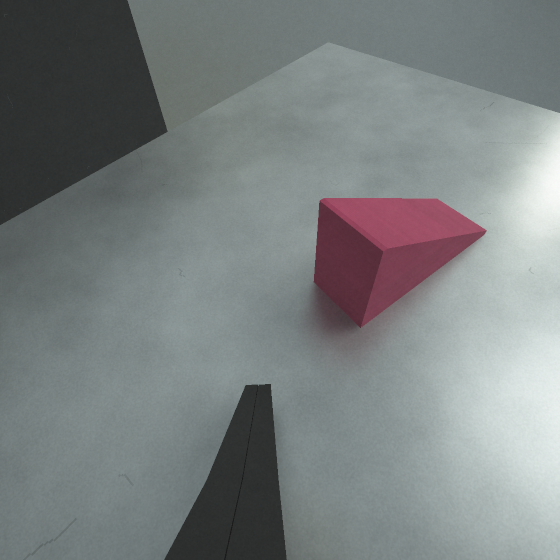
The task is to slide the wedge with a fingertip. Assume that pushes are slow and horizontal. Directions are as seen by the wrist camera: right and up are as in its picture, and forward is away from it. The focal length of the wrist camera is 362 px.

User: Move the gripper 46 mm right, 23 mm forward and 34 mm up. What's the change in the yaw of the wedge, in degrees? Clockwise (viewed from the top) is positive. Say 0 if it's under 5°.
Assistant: -8

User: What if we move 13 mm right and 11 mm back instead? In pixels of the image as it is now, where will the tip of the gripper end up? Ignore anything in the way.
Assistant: (299, 417)

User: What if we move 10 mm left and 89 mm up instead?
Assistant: (230, 142)
